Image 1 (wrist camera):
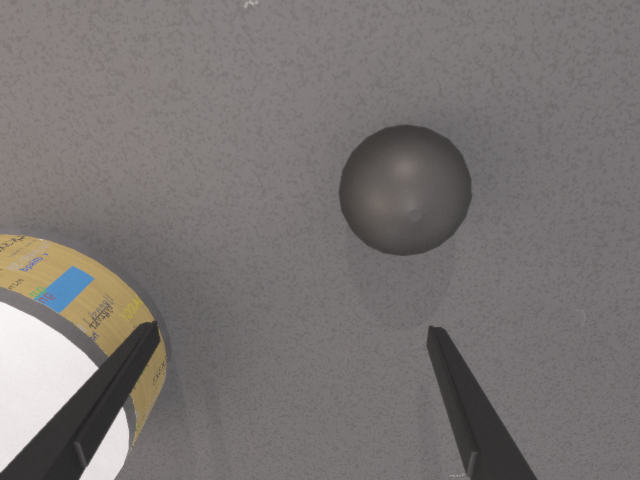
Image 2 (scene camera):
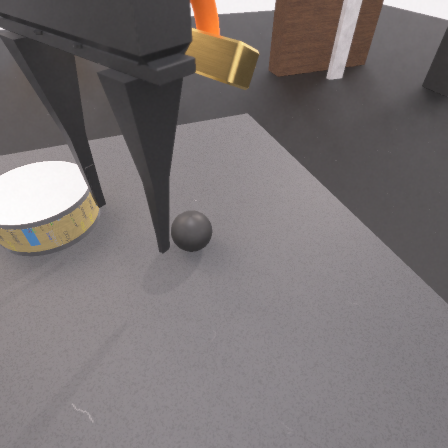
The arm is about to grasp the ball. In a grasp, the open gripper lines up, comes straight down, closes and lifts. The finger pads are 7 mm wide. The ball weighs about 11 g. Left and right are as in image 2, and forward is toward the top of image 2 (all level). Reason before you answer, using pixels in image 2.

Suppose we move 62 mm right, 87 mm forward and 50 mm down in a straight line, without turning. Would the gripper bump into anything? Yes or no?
Path of the gripper's tip: (130, 226) to (216, 203)
Height above the table: 29 mm to -21 mm
After 19 mm, a finger hits the ball at (183, 240).
Answer: Yes
